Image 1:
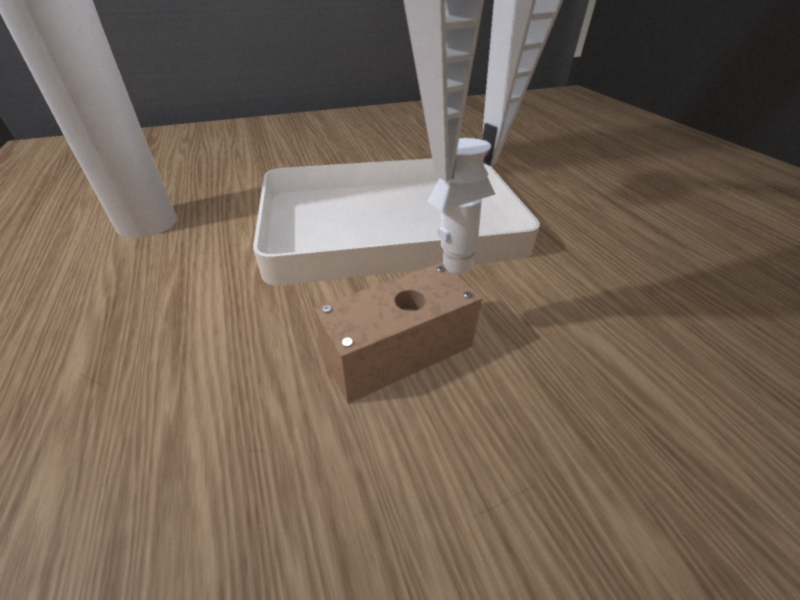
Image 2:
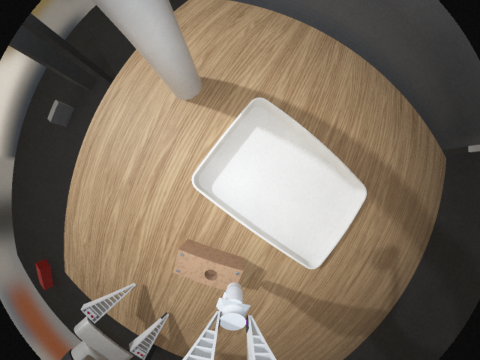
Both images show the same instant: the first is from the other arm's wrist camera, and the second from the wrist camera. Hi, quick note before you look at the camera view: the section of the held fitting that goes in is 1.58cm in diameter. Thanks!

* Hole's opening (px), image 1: [410, 300]
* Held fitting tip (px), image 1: [458, 267]
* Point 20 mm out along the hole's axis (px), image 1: [411, 270]
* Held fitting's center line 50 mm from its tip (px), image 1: [462, 176]
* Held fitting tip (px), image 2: [234, 286]
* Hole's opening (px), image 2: [211, 275]
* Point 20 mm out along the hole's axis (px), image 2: [208, 284]
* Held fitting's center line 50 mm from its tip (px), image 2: [233, 313]
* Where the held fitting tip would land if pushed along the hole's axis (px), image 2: [234, 281]
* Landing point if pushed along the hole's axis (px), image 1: [455, 282]

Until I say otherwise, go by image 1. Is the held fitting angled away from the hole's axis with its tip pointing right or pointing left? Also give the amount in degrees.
Right, 4.1°

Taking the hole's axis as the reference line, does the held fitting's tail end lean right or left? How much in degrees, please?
Left, 4.1°

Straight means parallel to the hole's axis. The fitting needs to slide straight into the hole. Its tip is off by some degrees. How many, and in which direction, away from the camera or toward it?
3.2 degrees, toward the camera.

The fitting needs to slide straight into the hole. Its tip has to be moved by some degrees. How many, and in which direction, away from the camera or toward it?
3.2 degrees, away from the camera.

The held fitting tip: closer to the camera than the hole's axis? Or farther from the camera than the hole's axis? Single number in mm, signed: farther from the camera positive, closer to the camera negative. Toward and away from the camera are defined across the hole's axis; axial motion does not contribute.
18
